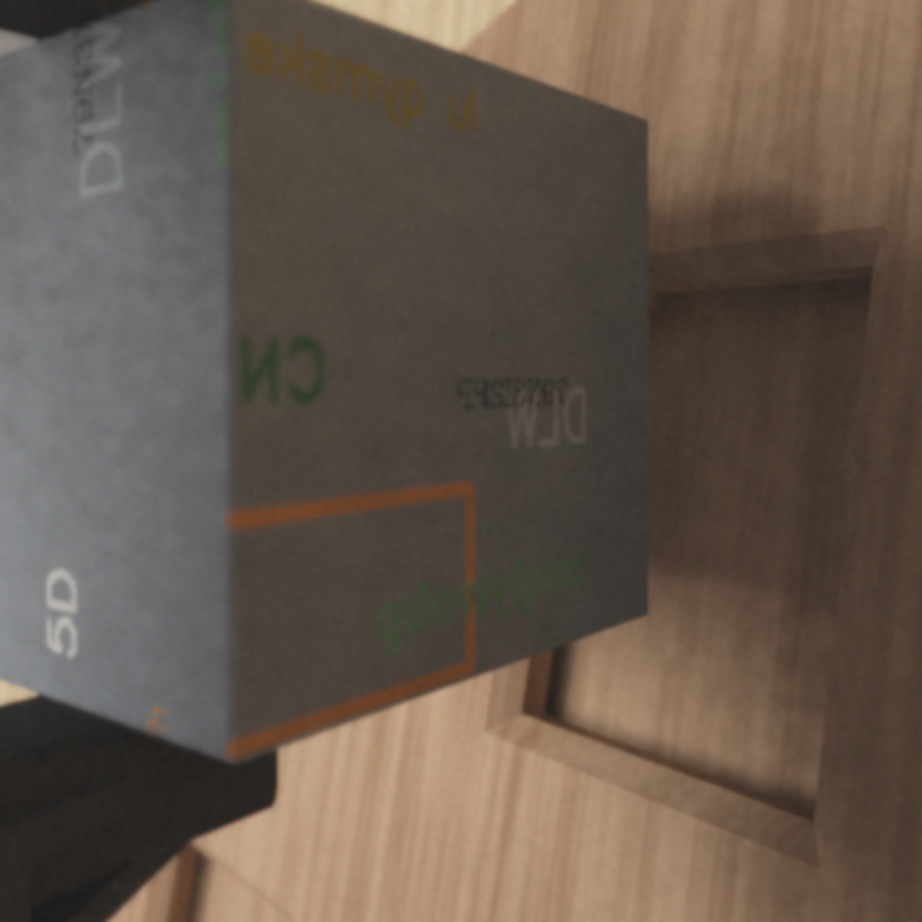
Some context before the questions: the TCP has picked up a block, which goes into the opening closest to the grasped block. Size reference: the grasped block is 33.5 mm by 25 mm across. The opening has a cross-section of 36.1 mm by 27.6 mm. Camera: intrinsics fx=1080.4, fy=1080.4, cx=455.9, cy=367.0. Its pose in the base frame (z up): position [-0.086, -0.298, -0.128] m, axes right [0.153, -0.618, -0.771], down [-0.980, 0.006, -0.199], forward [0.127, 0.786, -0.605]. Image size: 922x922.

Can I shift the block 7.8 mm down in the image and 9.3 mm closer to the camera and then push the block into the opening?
No. Tilt the block's rear end 10 degrees up in the image and 14 degrees farther from the camera, pivoting on its leading end. Then make that move, and guide it straight in.
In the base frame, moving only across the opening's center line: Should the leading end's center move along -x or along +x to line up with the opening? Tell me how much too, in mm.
-x, 8.8 mm
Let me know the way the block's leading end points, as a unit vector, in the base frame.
[0.19, 0.22, -0.96]
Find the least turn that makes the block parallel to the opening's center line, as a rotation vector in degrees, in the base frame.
[-13, 11, 0]
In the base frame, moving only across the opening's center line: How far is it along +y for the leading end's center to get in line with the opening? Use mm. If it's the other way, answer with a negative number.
-8.4
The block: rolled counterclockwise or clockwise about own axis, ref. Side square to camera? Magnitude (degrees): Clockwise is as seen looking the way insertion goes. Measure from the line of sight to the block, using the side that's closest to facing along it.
0 degrees
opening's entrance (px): (661, 510)
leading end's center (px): (502, 367)
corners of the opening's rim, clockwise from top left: (564, 285), (857, 257), (795, 823), (503, 713)
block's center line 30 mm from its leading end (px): (170, 367)
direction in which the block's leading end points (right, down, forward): [0.63, 0.00, 0.78]
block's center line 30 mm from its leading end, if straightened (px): (120, 265)
